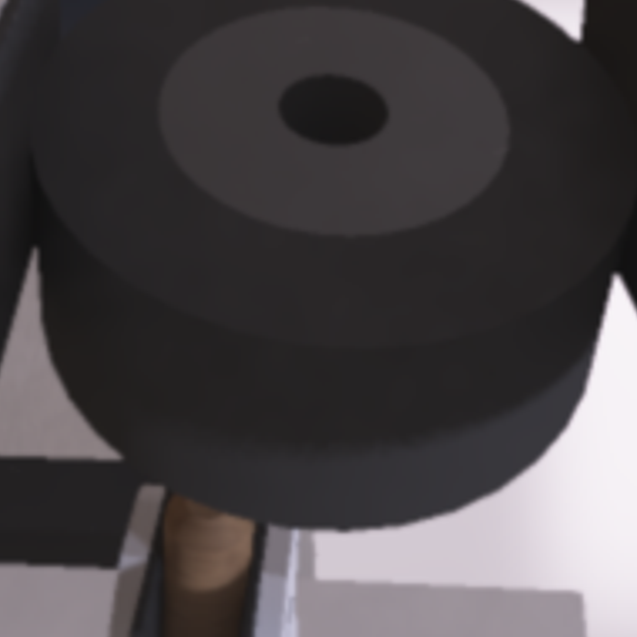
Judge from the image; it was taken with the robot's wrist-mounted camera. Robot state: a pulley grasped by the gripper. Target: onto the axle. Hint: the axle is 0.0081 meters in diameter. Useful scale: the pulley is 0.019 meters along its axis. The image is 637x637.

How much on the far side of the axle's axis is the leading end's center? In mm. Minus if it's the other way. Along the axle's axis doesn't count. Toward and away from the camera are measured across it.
-1.0
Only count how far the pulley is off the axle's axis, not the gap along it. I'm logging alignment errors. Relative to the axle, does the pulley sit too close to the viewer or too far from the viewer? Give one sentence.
It sits too close to the viewer.
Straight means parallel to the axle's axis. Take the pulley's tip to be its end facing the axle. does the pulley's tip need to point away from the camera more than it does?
no
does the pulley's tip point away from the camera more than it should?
yes
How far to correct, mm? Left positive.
8.5 mm
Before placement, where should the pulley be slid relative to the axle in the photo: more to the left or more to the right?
It should be slid more to the left.
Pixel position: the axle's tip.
x=209, y=500
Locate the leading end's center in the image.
x=317, y=288
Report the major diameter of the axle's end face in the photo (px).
47
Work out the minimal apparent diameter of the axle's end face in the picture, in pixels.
36
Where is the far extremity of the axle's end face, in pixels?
x=211, y=482
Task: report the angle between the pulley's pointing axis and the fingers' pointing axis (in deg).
74
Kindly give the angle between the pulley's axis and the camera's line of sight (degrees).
43
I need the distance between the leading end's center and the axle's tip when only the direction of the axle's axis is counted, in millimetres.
25.1
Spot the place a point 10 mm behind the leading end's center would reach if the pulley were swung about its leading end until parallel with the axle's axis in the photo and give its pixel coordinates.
x=324, y=187
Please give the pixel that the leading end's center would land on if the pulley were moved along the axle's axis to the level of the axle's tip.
x=302, y=514
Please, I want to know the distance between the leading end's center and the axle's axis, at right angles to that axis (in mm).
8.5
